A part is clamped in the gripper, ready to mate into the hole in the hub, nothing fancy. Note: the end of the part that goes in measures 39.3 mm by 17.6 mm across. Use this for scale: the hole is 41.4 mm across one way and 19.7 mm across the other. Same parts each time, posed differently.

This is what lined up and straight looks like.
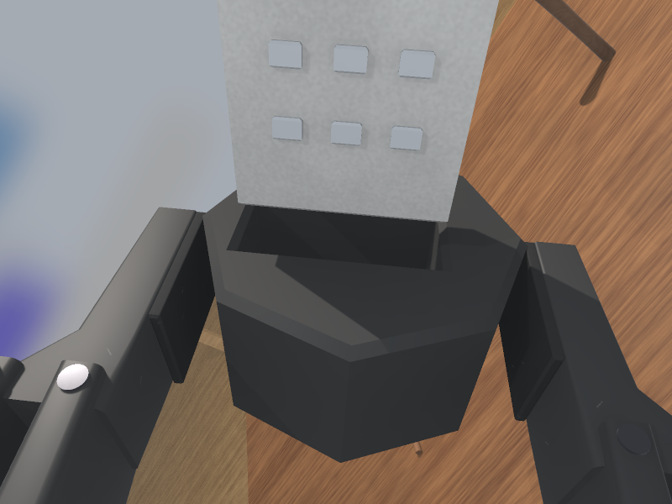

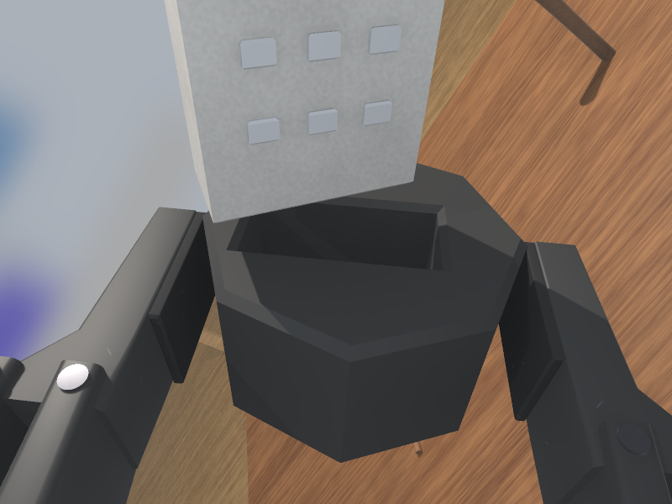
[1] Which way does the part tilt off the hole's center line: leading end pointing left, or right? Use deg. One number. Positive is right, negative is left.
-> 0
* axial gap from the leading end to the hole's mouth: 1.1 cm

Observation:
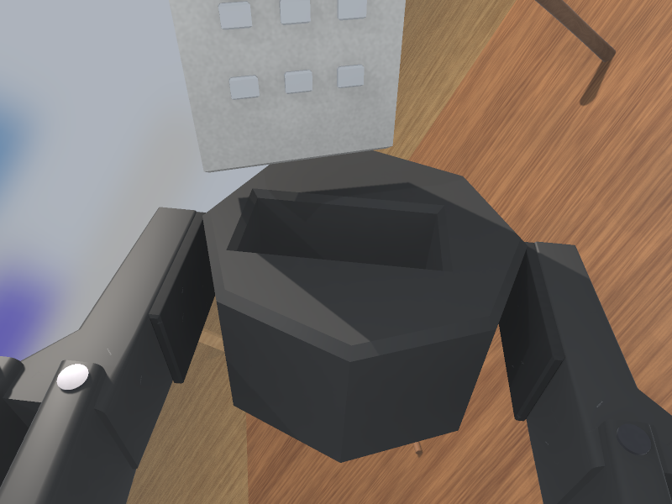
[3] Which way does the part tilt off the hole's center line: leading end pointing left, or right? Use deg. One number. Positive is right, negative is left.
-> +2
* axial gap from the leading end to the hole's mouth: 1.2 cm

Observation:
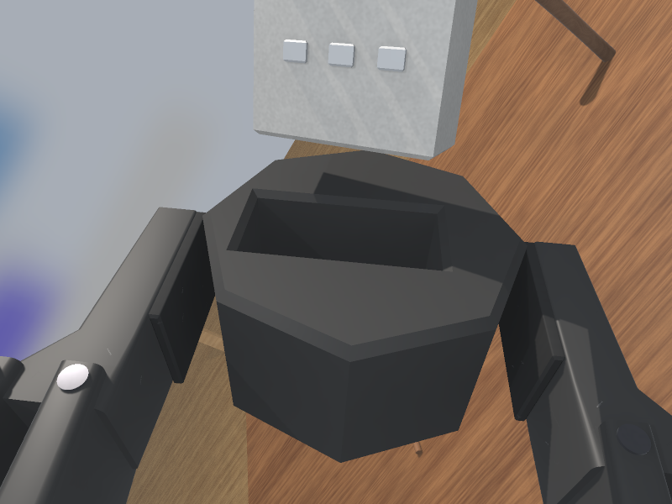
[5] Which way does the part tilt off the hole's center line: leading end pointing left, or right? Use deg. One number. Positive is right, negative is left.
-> -1
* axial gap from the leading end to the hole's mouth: 1.4 cm

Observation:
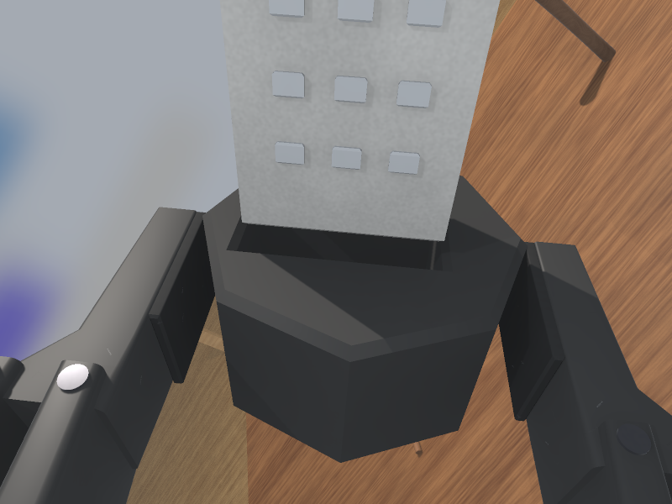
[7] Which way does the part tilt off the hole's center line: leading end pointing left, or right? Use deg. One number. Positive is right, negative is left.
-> 0
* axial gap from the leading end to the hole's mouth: 0.4 cm

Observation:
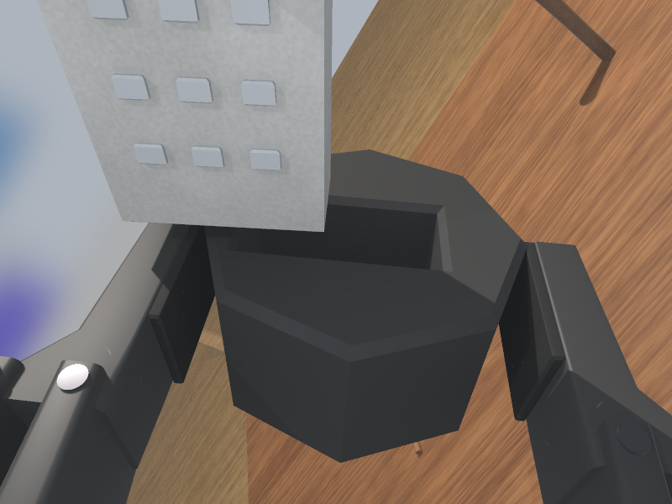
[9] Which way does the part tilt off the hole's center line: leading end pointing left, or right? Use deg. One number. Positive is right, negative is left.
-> +2
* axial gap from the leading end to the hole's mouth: 0.5 cm

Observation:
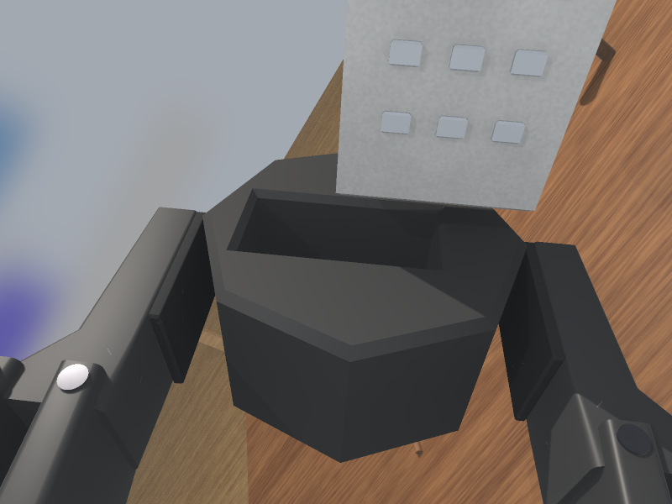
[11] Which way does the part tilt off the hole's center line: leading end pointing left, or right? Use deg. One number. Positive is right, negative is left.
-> -1
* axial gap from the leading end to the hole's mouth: 0.8 cm

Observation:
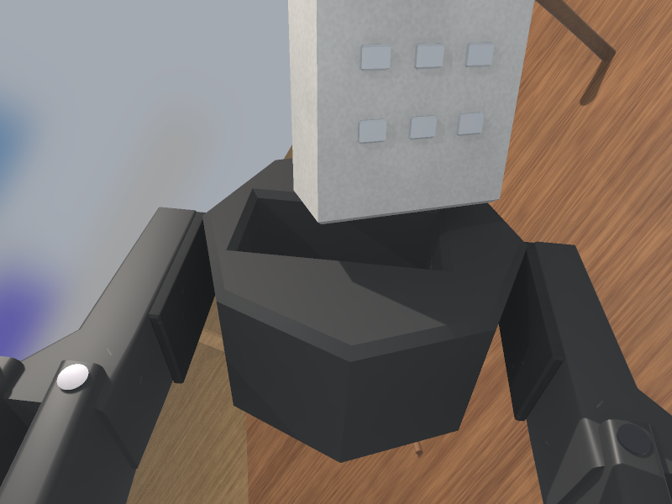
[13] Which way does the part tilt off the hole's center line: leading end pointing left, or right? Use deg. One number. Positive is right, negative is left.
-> +3
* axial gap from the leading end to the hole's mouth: 0.5 cm
